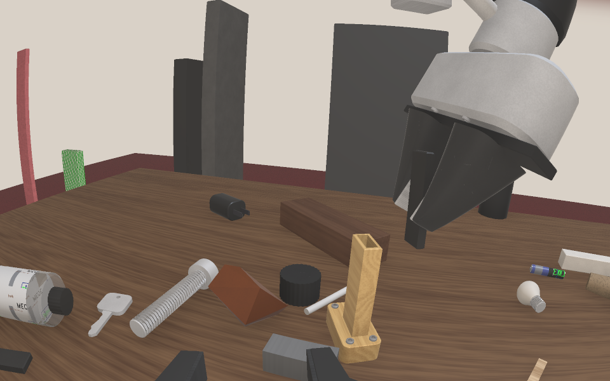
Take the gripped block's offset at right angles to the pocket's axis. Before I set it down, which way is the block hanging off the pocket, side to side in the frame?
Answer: Right

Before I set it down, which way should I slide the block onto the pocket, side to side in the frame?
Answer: Left

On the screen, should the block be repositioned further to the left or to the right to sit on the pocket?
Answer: It should be repositioned further to the left.

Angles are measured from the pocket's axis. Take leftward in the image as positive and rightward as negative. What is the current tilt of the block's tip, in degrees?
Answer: -2.1°

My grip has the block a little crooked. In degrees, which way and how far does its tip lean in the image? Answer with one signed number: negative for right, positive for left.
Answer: -2.1°

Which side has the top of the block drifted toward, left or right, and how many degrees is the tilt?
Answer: Left, 2.1°

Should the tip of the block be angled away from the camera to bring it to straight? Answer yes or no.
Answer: yes

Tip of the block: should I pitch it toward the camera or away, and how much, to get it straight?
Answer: Away, 4.8°

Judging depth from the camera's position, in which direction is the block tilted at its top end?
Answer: Away from the camera's position
